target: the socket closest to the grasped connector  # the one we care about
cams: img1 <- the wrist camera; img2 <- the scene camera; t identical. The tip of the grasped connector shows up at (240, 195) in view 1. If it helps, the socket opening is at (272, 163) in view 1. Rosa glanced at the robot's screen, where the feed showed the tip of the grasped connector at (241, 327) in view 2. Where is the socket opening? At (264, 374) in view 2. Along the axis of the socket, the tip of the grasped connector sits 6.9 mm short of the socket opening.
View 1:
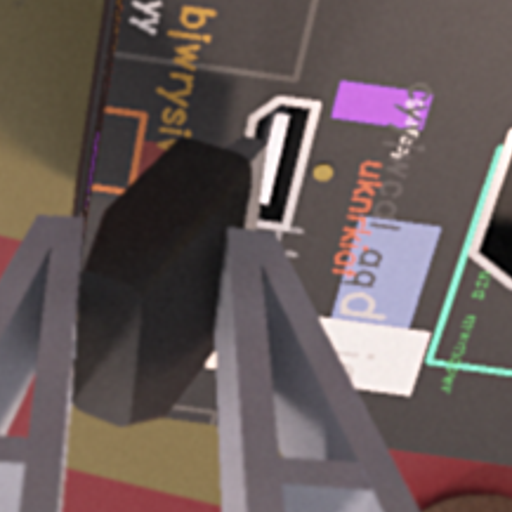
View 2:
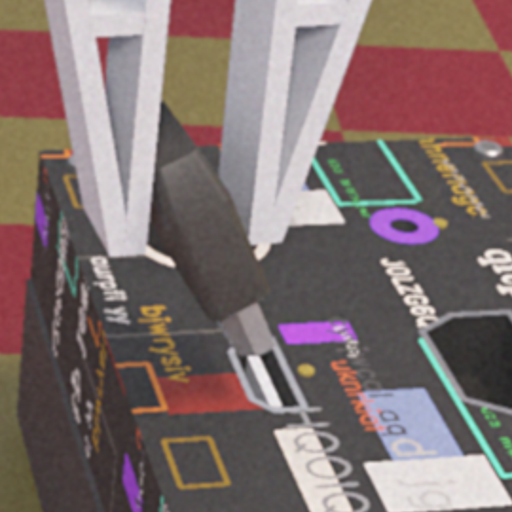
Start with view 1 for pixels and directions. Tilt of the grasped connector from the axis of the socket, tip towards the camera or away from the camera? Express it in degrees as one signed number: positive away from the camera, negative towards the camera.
8

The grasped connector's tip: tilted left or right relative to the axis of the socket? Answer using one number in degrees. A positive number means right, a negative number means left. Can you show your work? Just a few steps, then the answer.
Tip at (240, 195)
20 mm back along its center line: (155, 293)
If it were straight, that would be at (250, 322)
The difference has a component of 92.2 px left
At about 11.24 px/mm, that's 92.2 / 11.24 = 8.2 mm
Its tail end leans asin(8.2 / 20) = 24° that way, so its tip points right
Final answer: 24

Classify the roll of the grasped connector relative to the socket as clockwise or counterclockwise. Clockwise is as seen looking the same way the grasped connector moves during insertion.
Counterclockwise

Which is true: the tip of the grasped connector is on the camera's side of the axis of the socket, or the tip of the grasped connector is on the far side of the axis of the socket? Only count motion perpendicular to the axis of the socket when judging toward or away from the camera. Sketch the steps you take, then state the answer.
View 1: tip at (240, 195), socket at (272, 163)
View 2: tip at (241, 327), socket at (264, 374)
Let g be the gap along the axis, d the offset away from view 1's camera, and s the offset to the right in view 1
s ≈ -3.6 mm
In view 1 it looks 2.8 mm out along the axis: 0.55 g + 0.84 d + 0.02 s = 2.8
In view 2 it looks 5.2 mm out along the axis: 0.84 g - 0.44 d + 0.31 s = 5.2
Solving: g = 6.9 mm, d = -1.1 mm
Final answer: Camera's side

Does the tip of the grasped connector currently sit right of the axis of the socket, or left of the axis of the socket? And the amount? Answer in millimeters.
3.6 mm left

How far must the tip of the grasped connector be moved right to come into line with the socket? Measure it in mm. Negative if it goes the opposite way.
3.6
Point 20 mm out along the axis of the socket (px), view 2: (281, 233)
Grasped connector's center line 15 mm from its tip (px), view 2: (200, 232)
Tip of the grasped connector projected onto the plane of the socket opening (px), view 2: (235, 375)
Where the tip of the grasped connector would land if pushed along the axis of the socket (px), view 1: (237, 158)
